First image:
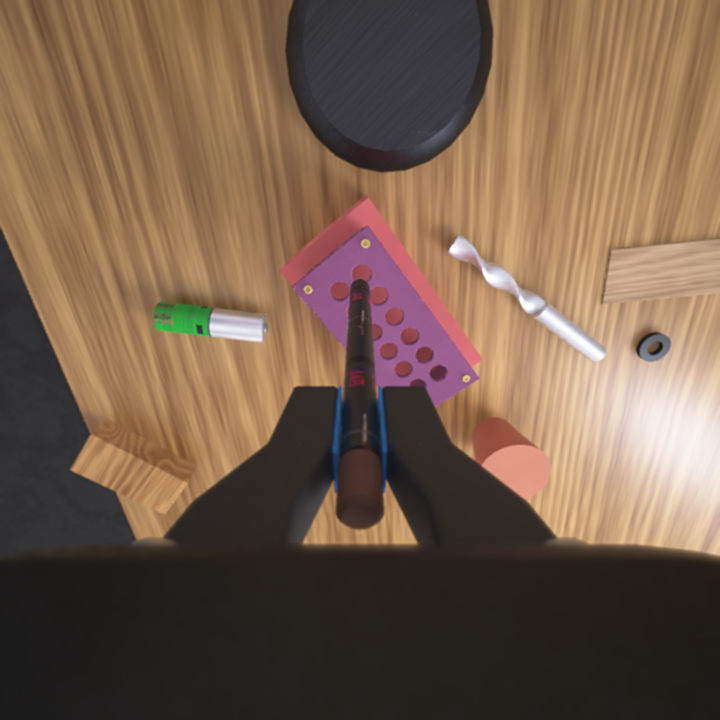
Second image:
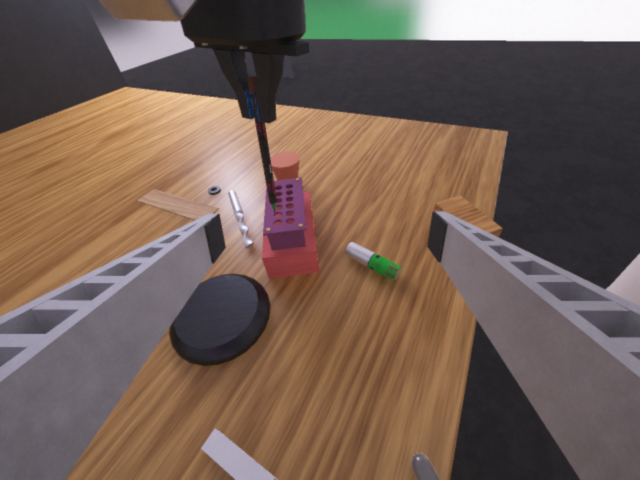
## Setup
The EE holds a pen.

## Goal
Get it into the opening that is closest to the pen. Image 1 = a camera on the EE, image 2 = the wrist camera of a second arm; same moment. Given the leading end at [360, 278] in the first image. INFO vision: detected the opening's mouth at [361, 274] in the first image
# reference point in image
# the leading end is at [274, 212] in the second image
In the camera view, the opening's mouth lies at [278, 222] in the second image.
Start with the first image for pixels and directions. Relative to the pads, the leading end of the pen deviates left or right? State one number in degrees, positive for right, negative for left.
0
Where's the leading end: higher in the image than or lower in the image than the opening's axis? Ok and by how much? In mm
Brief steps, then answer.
Leading end at [360, 278], opening at [361, 274]
Gap along the axis ≈ 15.3 mm
Pushed straight in, it lands at [359, 270]
Its miss has a component of 3.4 px up in the image
Scale that way ≈ 2.16 px/mm
Offset = 3.4 / 2.16 = 1.6 mm
So: 1.6 mm higher
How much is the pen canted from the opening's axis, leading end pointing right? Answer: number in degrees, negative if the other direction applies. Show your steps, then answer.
Leading end at [360, 278]
50 mm back along its center line: [360, 326]
If it were straight, that would be at [363, 315]
The difference has a component of 3.3 px left
At about 3.18 px/mm, that's 3.3 / 3.18 = 1.0 mm
Its rear end leans asin(1.0 / 50) = 1° that way, so its leading end points right
So: +1
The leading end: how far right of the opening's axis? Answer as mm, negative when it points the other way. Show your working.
Leading end at [360, 278], opening at [361, 274]
Gap along the axis ≈ 15.3 mm
Pushed straight in, it lands at [359, 270]
Its miss has a component of 2.2 px left
Scale that way ≈ 2.16 px/mm
Offset = 2.2 / 2.16 = 1.0 mm
So: -1.0
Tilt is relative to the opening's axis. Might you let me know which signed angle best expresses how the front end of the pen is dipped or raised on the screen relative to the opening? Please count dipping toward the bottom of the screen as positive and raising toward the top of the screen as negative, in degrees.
-4°
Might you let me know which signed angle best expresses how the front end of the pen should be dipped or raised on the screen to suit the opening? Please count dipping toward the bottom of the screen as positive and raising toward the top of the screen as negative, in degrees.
+4°
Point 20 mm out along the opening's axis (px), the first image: [362, 284]
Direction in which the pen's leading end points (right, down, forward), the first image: [0.00, -0.48, 0.88]
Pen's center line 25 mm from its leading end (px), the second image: [271, 191]
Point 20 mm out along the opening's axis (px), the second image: [274, 207]
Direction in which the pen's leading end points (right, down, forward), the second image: [0.03, 0.74, 0.67]
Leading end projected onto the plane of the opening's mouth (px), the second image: [277, 223]
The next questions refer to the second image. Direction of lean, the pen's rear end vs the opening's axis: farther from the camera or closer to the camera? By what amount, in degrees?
2° farther
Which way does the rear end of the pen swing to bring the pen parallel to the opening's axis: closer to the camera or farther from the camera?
Closer
